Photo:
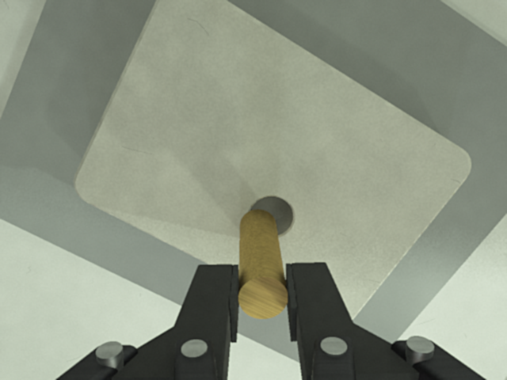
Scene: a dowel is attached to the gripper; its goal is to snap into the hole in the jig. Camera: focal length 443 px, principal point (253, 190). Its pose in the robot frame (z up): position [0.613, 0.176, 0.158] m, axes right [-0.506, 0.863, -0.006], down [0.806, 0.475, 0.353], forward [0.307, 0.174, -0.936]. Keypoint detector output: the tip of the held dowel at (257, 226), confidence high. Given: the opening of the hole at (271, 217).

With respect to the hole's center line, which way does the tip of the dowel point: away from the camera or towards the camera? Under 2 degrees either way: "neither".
neither

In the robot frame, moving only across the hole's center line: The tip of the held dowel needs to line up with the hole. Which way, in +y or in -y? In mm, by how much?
2 mm +y

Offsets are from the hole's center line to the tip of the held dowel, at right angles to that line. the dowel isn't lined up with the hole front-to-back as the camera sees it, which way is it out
back, away from the camera

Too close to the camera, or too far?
Too far.

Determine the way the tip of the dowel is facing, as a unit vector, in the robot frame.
[0.02, -0.02, -1.00]

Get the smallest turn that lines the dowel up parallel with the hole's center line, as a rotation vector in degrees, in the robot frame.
[1, 1, 0]
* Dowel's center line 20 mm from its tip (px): (260, 256)
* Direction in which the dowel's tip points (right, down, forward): [-0.02, -0.35, 0.94]

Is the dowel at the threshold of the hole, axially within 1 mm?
Yes
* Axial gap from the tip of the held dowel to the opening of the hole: 0 mm
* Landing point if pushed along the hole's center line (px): (257, 225)
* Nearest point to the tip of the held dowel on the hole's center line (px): (271, 217)
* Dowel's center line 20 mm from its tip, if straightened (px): (258, 256)
